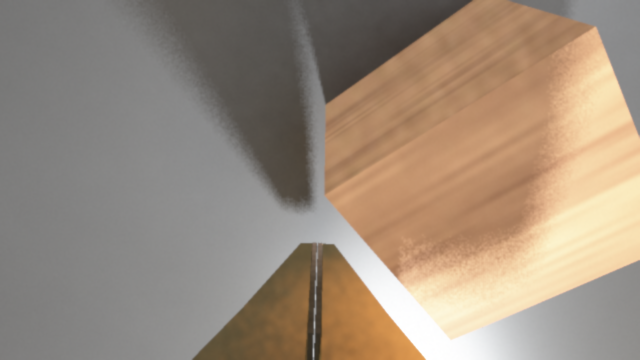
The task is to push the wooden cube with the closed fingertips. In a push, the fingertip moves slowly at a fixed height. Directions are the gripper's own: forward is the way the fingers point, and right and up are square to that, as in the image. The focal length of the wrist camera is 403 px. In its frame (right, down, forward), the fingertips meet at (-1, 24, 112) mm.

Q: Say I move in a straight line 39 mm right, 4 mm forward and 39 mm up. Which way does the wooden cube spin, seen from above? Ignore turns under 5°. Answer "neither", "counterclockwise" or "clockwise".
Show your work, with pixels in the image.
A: The push goes from (316, 264) to (489, 141).
In the image, it goes mostly right.
The center of mass is at (467, 159). Projected to the push's height, it's at (453, 138).
The push's line passes below the center of mass.
Pushing right, below the center of mass, turns it counterclockwise.
Answer: counterclockwise
